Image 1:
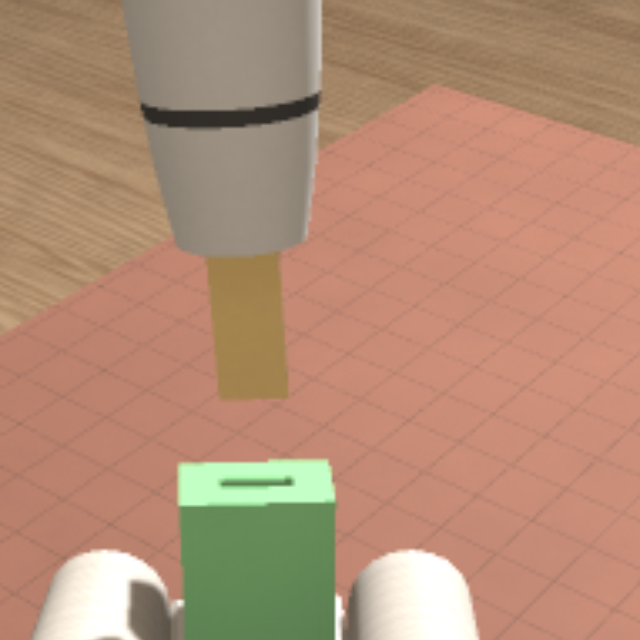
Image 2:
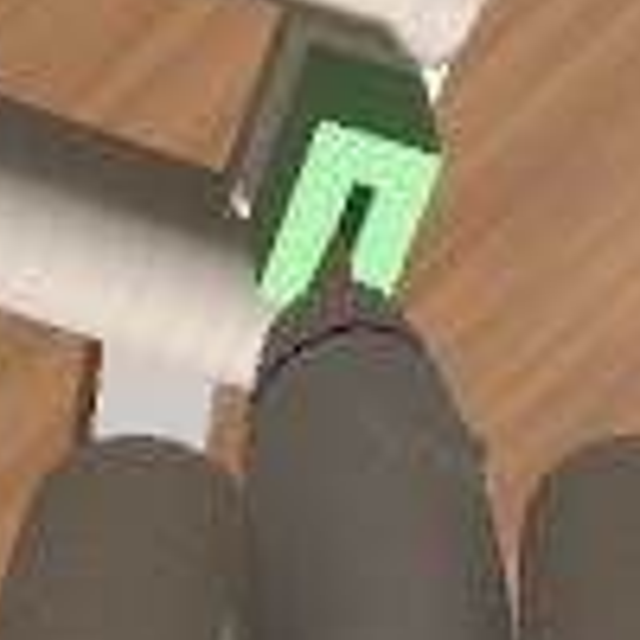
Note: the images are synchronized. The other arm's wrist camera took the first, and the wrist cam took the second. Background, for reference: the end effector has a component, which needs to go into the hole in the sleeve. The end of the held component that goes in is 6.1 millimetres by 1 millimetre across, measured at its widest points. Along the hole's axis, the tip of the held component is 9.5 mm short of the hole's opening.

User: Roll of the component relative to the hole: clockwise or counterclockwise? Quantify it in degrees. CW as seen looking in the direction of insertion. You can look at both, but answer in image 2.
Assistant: 5° clockwise
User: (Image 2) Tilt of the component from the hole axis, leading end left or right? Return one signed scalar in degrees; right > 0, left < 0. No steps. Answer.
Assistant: -1
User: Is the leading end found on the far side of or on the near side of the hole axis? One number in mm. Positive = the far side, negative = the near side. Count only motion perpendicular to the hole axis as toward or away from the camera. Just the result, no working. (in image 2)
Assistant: -1.3
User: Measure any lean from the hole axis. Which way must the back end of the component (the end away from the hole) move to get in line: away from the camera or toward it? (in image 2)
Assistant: Away from the camera
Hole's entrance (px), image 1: (255, 482)
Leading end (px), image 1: (254, 397)
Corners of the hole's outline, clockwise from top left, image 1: (219, 479), (291, 477), (292, 484), (219, 486)
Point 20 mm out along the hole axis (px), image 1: (252, 270)
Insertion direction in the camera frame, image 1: [0.00, 0.86, 0.50]
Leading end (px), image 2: (320, 274)
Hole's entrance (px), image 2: (349, 227)
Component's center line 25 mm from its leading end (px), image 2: (347, 431)
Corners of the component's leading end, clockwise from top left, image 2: (331, 232), (345, 238), (309, 315), (295, 309)
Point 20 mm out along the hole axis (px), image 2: (367, 357)
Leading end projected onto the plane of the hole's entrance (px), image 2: (313, 215)
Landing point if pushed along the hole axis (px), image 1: (256, 494)
